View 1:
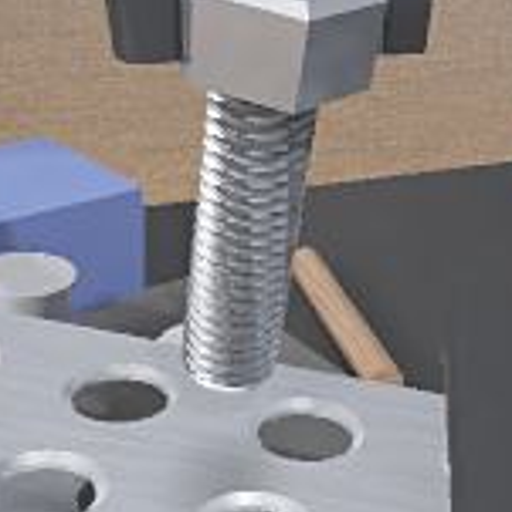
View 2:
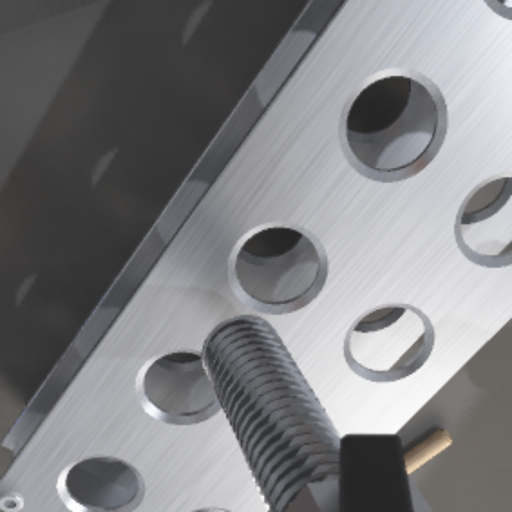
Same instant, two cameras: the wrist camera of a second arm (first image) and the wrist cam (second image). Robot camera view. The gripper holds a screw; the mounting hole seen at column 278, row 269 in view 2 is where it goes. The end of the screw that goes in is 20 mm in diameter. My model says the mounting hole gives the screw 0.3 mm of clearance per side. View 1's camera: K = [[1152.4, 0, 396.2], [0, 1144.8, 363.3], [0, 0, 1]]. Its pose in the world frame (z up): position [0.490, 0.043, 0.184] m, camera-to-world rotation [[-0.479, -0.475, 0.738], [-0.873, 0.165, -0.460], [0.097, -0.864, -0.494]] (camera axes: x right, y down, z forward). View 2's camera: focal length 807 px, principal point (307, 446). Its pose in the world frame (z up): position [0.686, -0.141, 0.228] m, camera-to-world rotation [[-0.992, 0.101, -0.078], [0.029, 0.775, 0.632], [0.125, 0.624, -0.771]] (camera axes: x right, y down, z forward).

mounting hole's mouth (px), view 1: (306, 428)
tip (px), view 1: (228, 363)
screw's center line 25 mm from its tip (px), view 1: (241, 268)
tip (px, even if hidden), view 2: (240, 349)
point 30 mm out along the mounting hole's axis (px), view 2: (291, 333)
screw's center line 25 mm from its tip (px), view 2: (270, 406)
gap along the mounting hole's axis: 12.5 mm
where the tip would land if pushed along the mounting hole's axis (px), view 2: (237, 323)
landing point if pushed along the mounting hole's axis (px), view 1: (227, 413)

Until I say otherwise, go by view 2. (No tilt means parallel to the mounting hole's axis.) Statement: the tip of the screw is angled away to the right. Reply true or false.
false

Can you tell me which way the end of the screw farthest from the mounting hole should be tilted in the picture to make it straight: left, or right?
Left

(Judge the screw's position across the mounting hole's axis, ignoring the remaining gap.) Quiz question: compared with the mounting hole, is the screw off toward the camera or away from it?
Away from it

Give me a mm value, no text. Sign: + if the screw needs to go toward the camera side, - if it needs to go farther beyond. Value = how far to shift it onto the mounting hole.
12.8

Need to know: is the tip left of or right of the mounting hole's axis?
left

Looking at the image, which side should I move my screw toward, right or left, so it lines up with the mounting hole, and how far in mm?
Right, 12.1 mm
